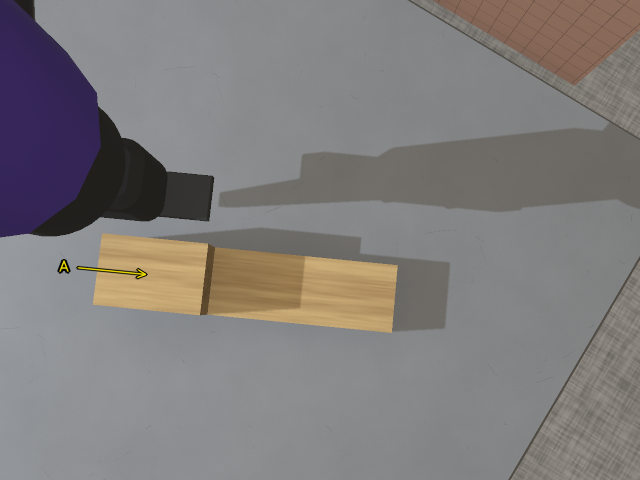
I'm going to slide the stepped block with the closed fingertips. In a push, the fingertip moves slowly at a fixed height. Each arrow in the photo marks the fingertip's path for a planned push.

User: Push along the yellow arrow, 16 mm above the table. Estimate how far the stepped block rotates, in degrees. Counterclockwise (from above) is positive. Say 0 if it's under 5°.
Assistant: 0

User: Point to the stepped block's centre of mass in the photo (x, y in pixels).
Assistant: (219, 281)
